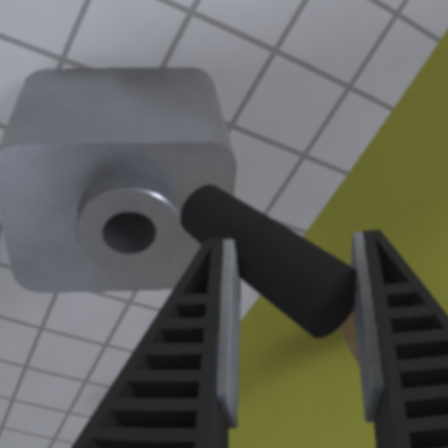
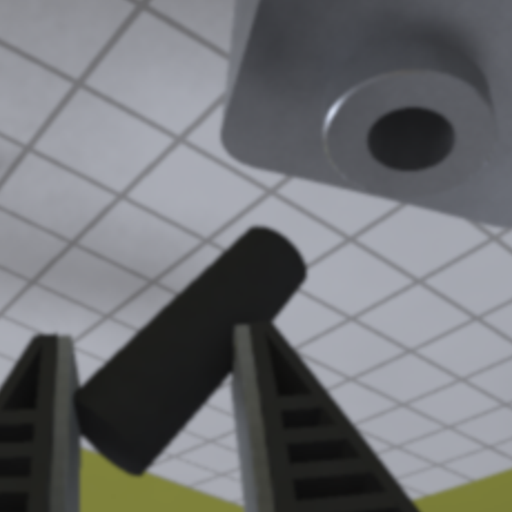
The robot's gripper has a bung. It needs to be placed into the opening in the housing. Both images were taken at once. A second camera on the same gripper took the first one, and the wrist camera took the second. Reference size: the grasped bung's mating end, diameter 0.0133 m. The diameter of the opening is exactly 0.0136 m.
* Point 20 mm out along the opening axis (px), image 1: (130, 289)
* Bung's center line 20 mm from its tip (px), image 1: (265, 254)
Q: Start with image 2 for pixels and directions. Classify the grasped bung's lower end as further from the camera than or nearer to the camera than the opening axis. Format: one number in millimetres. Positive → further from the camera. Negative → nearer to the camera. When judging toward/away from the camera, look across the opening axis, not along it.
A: 11
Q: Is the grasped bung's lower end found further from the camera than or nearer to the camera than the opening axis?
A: Further
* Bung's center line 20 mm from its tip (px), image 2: (192, 345)
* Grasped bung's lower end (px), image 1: (202, 209)
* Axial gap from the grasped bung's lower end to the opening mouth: 14 mm
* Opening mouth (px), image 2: (411, 140)
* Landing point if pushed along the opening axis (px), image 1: (196, 174)
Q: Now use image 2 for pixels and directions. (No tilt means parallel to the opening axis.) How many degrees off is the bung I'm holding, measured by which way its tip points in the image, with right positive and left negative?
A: 31°
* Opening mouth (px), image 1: (129, 233)
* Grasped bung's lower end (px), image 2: (274, 256)
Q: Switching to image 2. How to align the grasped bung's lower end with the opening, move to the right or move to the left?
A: Right
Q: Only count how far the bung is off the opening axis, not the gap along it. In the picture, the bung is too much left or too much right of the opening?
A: Too much left
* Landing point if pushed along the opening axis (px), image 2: (279, 188)
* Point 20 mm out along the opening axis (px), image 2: (420, 247)
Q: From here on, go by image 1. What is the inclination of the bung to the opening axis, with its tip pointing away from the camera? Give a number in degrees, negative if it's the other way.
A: 2
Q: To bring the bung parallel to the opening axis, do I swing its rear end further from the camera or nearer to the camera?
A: Further
